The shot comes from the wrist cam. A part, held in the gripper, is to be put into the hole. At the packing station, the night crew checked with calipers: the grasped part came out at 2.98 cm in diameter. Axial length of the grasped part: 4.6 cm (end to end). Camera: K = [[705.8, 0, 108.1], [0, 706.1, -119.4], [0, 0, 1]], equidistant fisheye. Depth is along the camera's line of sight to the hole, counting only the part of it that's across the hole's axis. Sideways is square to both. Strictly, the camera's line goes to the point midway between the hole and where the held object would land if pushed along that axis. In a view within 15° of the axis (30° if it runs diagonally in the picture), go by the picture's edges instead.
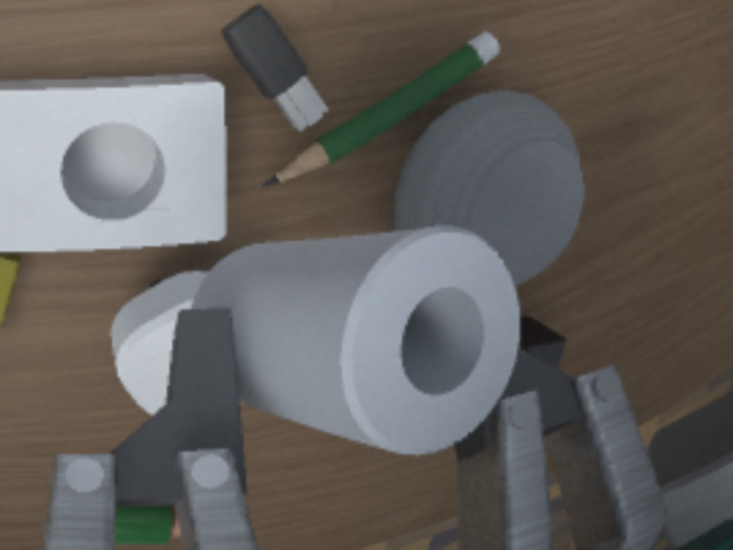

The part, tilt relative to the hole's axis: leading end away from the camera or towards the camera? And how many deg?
Away, 13 degrees
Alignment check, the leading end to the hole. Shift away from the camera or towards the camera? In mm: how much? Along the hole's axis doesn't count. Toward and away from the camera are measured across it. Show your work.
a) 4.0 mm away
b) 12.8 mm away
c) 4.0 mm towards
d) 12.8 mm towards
Leading end at (266, 323), hole at (113, 172)
Gap along the axis ≈ 91.7 mm
Pushed straight in, it lands at (177, 187)
Its miss has a component of 40.7 px away from the camera
Scale that way ≈ 3.18 px/mm
Offset = 40.7 / 3.18 = 12.8 mm
So: d
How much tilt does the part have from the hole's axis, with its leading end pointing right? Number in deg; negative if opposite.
-20
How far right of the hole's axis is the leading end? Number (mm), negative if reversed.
15.0
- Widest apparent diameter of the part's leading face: 164 px
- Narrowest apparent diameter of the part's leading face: 145 px
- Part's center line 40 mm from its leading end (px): (415, 339)
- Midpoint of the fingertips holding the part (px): (333, 309)
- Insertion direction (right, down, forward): [-0.08, 0.15, 0.99]
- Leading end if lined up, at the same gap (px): (159, 306)
